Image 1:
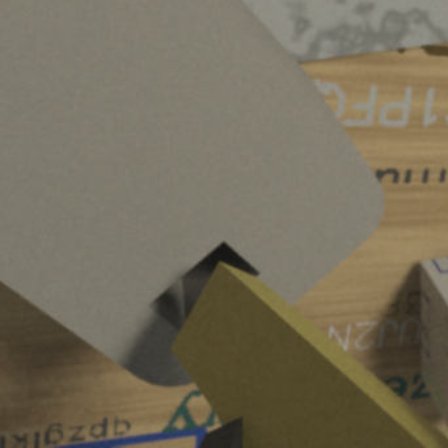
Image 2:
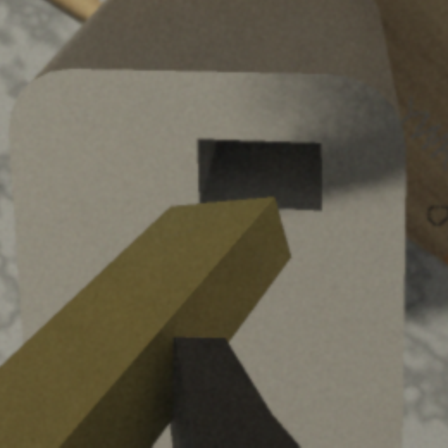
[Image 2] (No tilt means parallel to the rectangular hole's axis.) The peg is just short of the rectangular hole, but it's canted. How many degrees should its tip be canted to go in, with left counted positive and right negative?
+17.0°

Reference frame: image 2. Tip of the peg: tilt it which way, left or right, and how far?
17.0° to the left

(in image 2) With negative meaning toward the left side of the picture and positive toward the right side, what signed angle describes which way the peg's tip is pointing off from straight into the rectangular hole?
+17.0°

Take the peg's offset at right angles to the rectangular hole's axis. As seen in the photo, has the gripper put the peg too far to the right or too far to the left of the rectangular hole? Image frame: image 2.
It has put it too far to the left.

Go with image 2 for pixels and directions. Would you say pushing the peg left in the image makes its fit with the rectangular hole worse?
Yes

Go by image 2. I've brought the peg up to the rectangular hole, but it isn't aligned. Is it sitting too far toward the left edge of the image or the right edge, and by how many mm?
The left edge, 1.6 mm

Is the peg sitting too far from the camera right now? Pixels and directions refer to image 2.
Yes

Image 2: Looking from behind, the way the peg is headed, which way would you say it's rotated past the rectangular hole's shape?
Counterclockwise.

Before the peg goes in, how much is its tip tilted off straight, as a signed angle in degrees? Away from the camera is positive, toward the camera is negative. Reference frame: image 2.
-3.9°

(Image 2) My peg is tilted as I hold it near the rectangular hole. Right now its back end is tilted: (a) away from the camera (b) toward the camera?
a
